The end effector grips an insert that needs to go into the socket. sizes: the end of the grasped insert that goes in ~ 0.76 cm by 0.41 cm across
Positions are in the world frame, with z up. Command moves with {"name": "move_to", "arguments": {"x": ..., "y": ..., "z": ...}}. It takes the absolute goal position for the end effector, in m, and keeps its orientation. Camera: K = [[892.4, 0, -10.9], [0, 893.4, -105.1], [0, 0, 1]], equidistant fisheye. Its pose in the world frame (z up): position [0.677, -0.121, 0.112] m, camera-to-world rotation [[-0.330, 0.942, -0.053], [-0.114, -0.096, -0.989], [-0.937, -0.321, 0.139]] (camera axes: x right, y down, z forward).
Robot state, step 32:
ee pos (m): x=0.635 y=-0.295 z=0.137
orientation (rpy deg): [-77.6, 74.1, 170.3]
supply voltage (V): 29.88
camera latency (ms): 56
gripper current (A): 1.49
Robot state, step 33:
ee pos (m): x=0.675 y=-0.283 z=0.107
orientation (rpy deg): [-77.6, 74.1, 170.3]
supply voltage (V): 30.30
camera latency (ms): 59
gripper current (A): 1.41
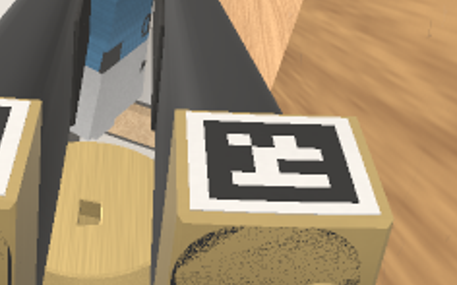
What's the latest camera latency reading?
59 ms
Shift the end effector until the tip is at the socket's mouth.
{"name": "move_to", "arguments": {"x": 0.696, "y": -0.301, "z": 0.101}}
